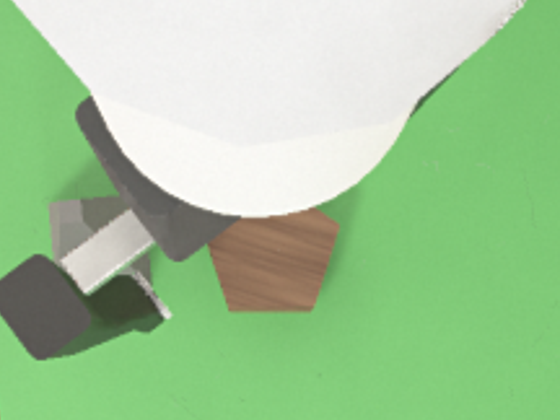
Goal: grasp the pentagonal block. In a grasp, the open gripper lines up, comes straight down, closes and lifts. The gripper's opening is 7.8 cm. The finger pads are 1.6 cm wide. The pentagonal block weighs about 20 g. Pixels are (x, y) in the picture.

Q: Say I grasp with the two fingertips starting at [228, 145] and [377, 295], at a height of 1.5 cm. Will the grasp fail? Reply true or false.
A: false
